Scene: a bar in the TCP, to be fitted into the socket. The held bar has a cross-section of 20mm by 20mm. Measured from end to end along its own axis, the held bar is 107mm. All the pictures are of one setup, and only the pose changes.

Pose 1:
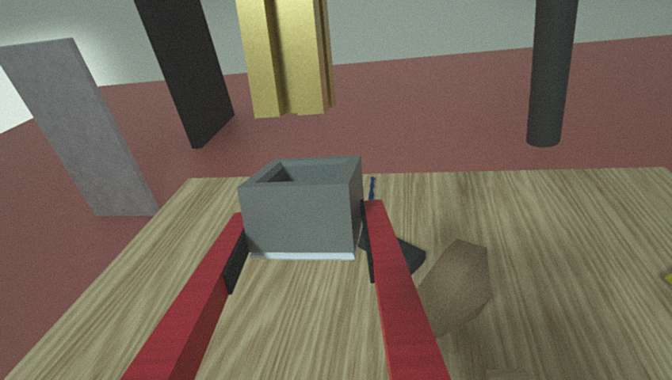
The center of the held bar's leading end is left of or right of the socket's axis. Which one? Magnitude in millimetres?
0.0 mm

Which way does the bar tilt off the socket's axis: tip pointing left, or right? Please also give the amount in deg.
0°

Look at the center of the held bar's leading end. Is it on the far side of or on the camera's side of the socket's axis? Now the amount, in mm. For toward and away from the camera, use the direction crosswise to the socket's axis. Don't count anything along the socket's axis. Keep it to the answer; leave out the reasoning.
0.0 mm

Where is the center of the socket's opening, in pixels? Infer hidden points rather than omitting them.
[305, 169]

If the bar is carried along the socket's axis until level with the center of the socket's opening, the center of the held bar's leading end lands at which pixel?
[305, 169]

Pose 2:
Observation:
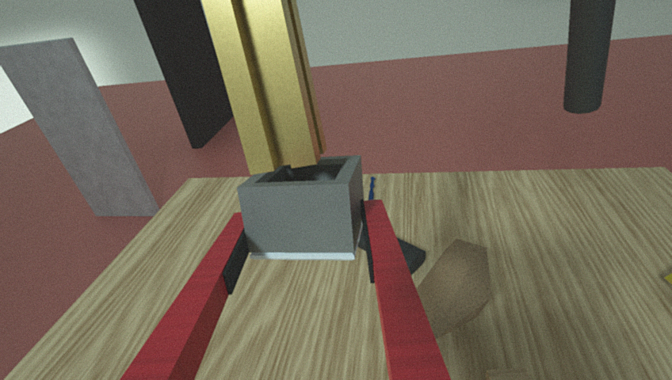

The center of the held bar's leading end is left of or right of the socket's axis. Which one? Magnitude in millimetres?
left, 4.0 mm

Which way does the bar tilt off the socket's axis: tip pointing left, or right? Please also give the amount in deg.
right, 6°

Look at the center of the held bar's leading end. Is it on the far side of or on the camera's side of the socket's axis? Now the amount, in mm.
camera's side, 1.1 mm

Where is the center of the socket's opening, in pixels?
[305, 169]

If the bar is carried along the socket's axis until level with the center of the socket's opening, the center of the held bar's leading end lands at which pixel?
[292, 171]

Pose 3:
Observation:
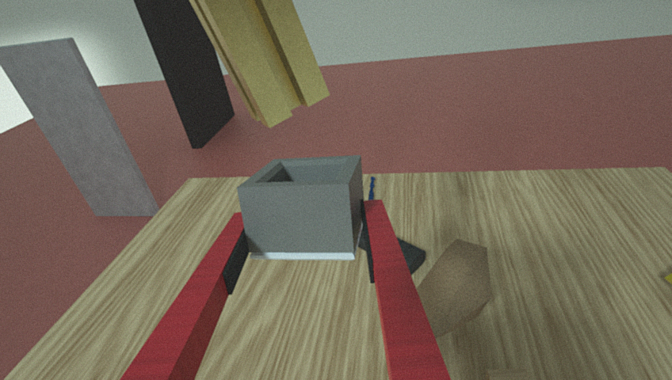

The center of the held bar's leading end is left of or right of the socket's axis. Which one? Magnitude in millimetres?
left, 2.7 mm

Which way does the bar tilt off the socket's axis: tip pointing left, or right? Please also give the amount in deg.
right, 18°

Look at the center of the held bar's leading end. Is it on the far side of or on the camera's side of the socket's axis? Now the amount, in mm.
far side, 0.9 mm

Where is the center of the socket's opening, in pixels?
[305, 169]

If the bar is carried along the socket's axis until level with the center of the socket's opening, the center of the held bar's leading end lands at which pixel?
[296, 169]

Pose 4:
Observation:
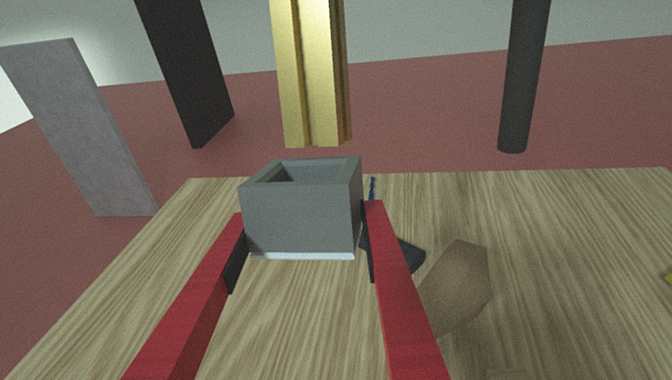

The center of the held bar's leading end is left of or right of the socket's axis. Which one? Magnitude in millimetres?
right, 6.3 mm

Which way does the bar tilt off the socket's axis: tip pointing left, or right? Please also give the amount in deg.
left, 1°

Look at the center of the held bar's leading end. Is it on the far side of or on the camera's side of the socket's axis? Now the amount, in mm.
far side, 23.1 mm

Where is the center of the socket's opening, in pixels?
[305, 169]

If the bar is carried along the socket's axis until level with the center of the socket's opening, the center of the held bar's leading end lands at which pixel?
[321, 152]

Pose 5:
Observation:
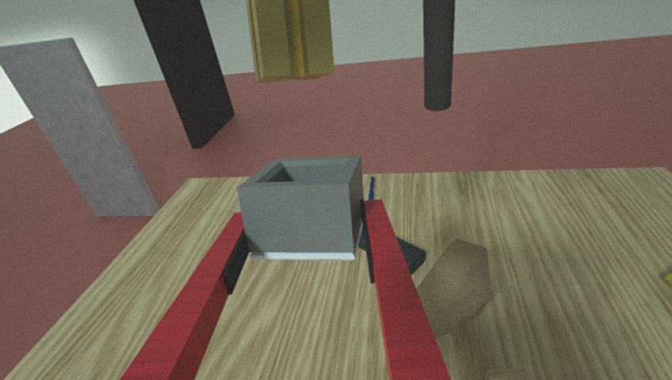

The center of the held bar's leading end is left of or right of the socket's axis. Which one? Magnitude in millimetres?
left, 0.4 mm

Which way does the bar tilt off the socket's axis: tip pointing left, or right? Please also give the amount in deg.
left, 1°

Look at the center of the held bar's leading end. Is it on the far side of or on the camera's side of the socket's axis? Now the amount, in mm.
far side, 2.6 mm

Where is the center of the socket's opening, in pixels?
[305, 169]

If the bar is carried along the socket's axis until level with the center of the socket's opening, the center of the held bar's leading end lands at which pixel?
[303, 167]

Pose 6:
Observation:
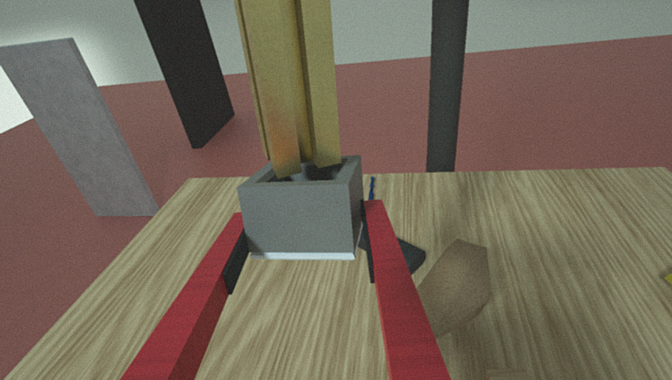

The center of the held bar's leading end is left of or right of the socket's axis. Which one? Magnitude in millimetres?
left, 1.0 mm

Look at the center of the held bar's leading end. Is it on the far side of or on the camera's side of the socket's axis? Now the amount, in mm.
far side, 2.1 mm

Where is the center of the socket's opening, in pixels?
[305, 169]

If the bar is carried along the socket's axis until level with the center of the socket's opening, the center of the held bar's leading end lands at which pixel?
[301, 168]

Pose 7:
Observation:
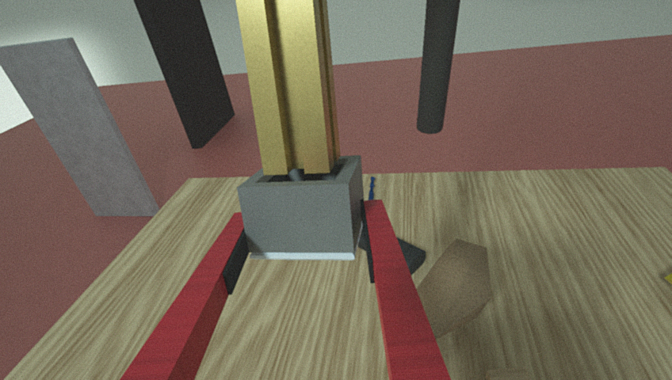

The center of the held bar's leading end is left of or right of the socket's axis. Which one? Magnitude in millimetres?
0.0 mm

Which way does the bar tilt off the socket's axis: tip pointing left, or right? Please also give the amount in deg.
0°

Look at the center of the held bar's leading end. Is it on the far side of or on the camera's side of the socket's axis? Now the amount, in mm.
0.0 mm

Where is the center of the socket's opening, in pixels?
[305, 169]

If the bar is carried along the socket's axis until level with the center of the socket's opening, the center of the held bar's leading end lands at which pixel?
[305, 169]

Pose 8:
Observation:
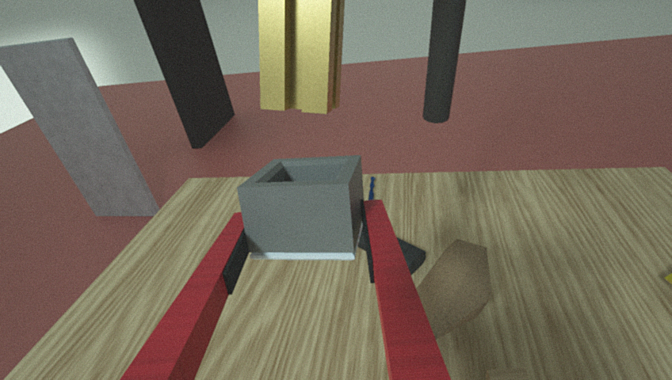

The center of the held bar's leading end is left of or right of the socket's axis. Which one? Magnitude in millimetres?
right, 1.5 mm

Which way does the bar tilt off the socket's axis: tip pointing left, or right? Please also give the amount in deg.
left, 8°

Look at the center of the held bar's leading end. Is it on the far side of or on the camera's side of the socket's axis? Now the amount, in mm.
far side, 5.2 mm

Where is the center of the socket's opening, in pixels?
[305, 169]

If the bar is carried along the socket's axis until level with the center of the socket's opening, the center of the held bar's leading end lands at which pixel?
[309, 165]
